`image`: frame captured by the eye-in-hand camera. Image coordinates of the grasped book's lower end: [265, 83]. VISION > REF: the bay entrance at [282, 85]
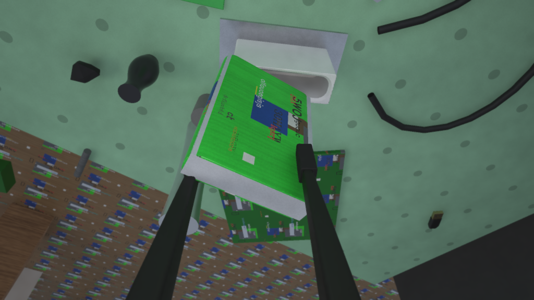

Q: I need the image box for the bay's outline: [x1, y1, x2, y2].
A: [236, 69, 328, 99]
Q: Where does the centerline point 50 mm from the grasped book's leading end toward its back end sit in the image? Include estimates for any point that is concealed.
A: [259, 127]
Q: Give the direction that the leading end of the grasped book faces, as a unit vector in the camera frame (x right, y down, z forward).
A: [0.07, -0.68, 0.73]
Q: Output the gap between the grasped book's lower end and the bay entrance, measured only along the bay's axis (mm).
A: 5.6 mm
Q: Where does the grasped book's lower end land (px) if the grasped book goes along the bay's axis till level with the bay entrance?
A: [265, 80]
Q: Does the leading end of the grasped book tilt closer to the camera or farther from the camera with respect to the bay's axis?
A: closer
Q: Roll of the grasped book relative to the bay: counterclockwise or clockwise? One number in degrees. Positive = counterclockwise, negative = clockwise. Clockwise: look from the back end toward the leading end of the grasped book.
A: -23
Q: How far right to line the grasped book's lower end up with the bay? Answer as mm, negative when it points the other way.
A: 12.3
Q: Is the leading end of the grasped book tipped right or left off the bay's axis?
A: right
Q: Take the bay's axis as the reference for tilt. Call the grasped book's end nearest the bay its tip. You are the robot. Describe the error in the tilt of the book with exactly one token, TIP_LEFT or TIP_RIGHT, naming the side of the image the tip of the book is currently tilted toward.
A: TIP_RIGHT
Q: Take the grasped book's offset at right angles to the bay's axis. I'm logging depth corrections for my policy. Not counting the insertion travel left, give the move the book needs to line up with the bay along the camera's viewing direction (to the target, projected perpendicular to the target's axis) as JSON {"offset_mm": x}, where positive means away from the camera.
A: {"offset_mm": 4.8}
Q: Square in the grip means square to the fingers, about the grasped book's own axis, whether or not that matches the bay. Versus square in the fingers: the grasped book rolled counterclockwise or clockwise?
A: clockwise
